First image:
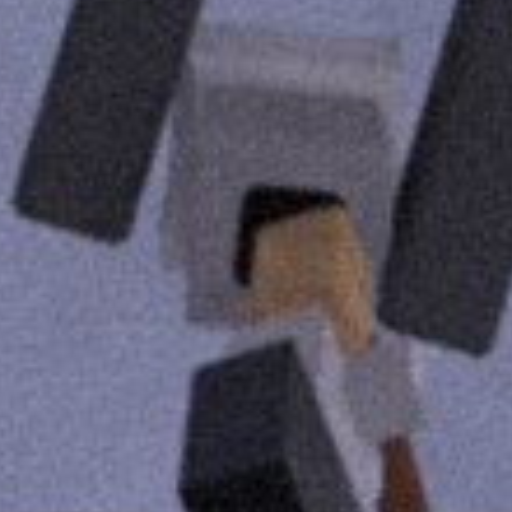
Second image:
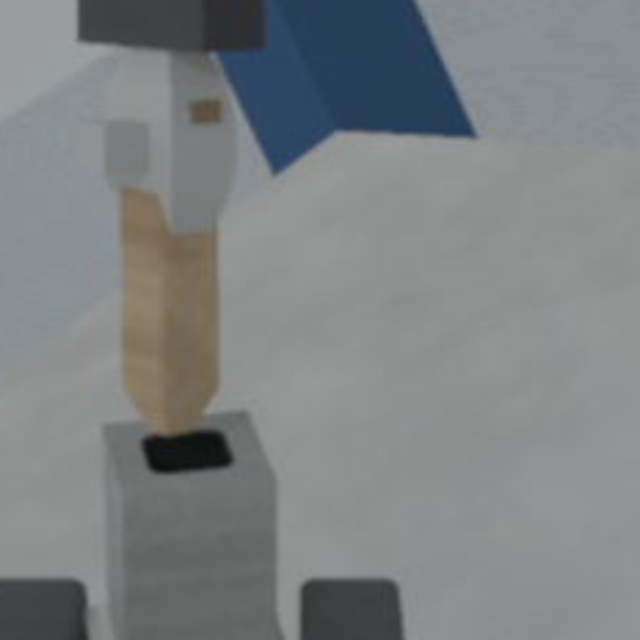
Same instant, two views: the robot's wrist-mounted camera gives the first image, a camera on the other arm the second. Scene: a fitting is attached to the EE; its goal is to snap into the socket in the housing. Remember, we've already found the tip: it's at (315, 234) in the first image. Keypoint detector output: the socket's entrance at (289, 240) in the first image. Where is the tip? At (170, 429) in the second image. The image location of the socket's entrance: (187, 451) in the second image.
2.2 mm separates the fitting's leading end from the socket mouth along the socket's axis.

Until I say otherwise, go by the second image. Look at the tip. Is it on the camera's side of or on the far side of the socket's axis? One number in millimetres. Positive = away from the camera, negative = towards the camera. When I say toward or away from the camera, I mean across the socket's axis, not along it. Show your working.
The second image: tip at (170, 429), socket at (187, 451)
The first image: tip at (315, 234), socket at (289, 240)
Let g be the gap along the axis, d the offset away from the second image's camera, and s the offset to the right in the second image
s ≈ -1.0 mm
In the second image it looks 1.4 mm out along the axis: 0.89 g + 0.46 d = 1.4
In the first image it looks -0.2 mm out along the axis: 0.26 g + 0.91 d - 0.34 s = -0.2
Solving: g = 2.2 mm, d = -1.2 mm
=> -1.2
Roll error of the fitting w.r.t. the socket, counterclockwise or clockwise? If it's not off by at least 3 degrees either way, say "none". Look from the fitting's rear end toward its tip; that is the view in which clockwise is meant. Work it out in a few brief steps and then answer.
Across its tip, its midline runs from (156, 432) to (184, 426)
Matched to the socket, that would run from (153, 430) to (187, 428)
So it's rolled about 26° counterclockwise
=> Counterclockwise
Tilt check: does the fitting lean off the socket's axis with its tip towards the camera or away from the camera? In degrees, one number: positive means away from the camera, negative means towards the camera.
-13
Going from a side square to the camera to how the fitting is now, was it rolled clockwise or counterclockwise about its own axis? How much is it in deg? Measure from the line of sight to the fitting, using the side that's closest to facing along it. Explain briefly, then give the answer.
Across its tip, its midline runs from (156, 432) to (184, 426)
Square to the camera, that would run from (153, 430) to (188, 429)
So it's rolled about 35° counterclockwise
=> 35 degrees counterclockwise
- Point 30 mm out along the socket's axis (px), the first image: (307, 421)
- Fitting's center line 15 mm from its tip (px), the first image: (305, 379)
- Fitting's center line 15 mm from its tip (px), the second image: (168, 195)
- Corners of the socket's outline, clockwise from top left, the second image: (141, 436), (219, 428), (234, 466), (152, 474)
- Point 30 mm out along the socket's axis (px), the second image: (179, 5)
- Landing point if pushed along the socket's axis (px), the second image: (171, 460)
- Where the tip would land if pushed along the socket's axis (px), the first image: (314, 223)
